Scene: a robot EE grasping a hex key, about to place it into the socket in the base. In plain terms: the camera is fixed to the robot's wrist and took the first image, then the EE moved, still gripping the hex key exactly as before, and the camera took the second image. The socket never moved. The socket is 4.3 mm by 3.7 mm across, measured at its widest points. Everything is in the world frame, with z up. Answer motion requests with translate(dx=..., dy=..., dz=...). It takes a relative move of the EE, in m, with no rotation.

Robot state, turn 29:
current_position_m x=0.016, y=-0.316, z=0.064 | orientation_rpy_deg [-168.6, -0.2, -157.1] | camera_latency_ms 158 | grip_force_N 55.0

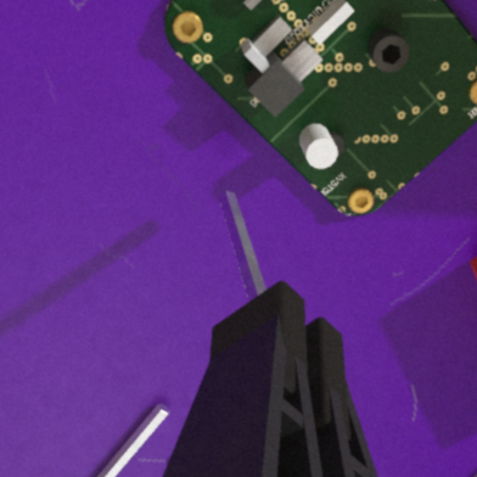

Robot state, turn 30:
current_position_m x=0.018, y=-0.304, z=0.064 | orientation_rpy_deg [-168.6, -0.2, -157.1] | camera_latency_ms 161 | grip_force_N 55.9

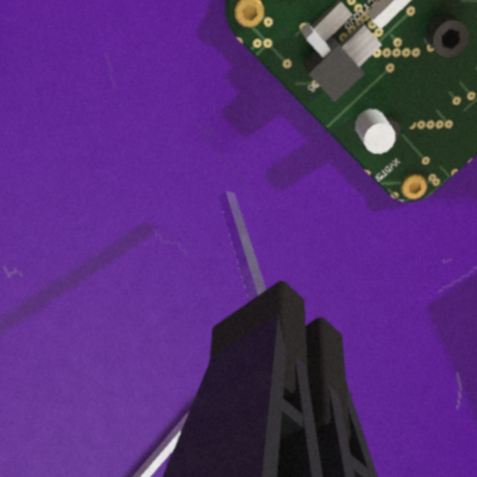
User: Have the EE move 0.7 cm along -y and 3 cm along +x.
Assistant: translate(dx=0.030, dy=-0.007, dz=0.000)
